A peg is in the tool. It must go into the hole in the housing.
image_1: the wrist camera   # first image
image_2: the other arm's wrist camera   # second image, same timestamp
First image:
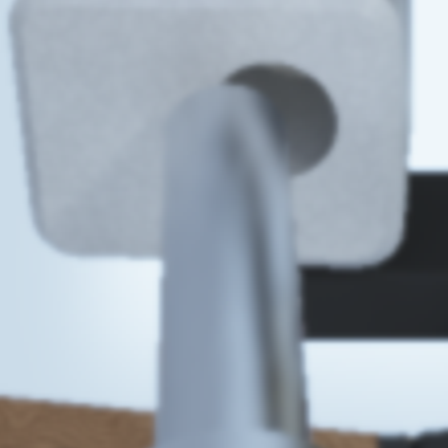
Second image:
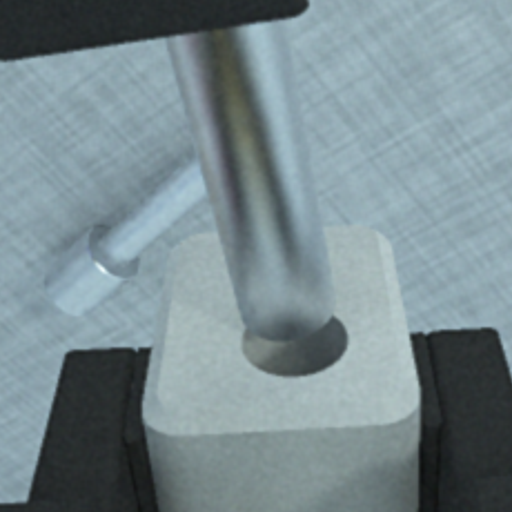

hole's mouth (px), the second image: [294, 339]
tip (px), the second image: [288, 303]
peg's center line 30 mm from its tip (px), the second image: [240, 93]
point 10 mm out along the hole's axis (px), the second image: [290, 268]
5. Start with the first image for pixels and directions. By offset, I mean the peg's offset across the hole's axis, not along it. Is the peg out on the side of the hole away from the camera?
Yes
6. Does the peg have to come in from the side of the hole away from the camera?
Yes
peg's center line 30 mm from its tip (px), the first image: [230, 349]
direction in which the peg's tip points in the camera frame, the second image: [0.15, 0.79, 0.59]
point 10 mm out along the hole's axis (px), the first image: [259, 173]
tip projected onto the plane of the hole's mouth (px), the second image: [288, 317]
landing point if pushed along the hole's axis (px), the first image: [228, 126]
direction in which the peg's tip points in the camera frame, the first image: [-0.03, -0.53, 0.85]
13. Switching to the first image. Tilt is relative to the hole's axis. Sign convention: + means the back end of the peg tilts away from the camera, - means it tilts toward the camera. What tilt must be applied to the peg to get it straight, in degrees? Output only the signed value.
-3
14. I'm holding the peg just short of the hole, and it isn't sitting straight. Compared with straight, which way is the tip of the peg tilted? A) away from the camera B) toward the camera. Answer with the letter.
B
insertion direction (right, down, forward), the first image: [0.12, -0.44, 0.89]
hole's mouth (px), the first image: [272, 121]
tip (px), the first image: [225, 136]
